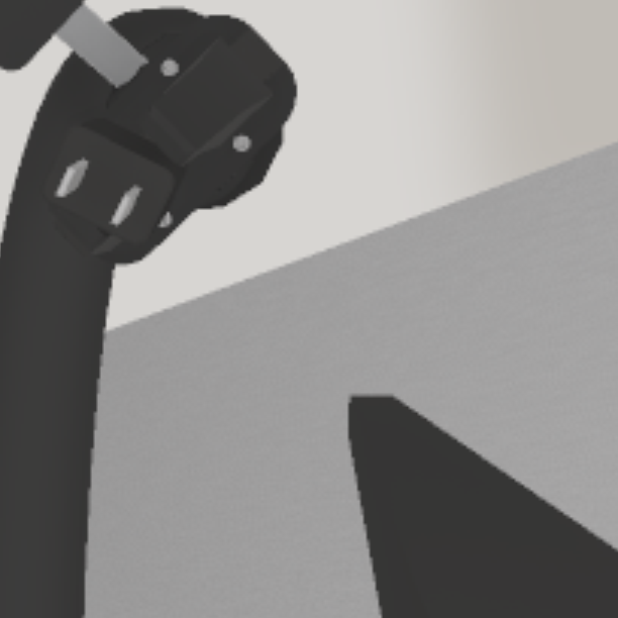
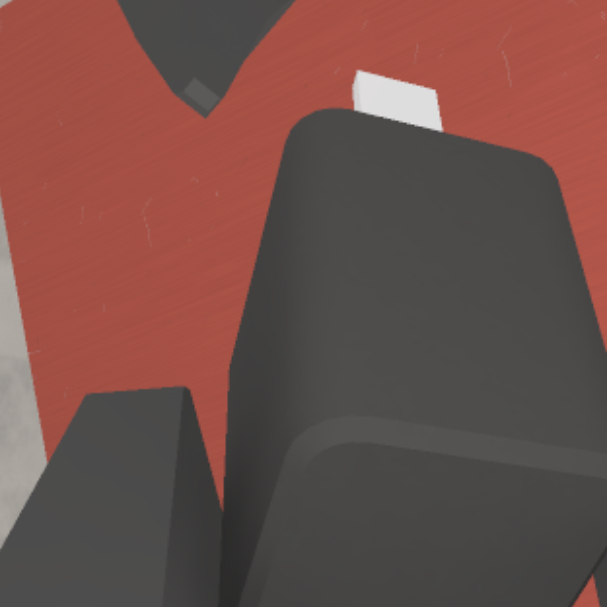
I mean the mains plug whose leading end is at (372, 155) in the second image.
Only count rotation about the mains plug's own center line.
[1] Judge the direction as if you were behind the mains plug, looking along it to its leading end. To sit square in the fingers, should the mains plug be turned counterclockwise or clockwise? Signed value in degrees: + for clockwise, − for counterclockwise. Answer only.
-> -19.5
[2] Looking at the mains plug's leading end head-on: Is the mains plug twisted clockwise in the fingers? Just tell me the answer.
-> no
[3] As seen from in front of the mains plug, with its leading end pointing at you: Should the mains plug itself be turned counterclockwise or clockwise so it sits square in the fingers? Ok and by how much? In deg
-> clockwise, 19.5 degrees
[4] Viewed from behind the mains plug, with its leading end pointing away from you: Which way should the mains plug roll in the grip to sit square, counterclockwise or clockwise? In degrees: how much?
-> counterclockwise, 19.5 degrees
